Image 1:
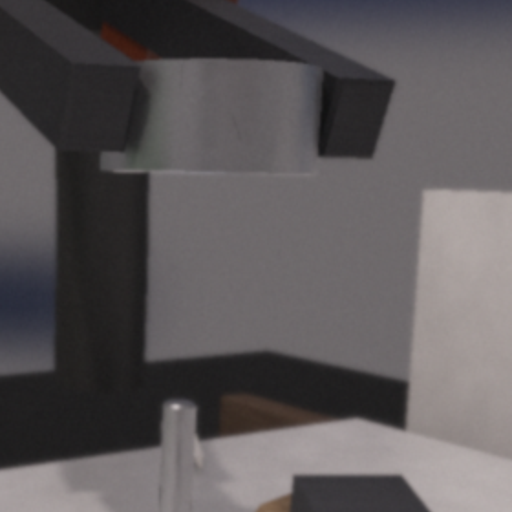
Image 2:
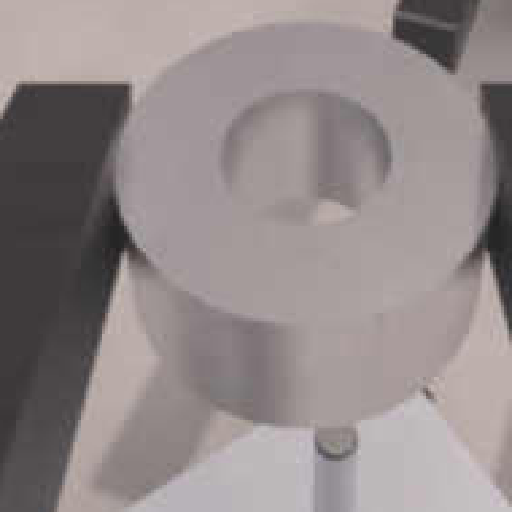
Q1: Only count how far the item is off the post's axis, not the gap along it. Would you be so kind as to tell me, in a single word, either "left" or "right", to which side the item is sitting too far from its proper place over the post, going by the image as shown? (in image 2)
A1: left

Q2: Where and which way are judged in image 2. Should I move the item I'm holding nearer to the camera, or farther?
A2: I should move it farther.

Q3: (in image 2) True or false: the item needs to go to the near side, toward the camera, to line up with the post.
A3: False
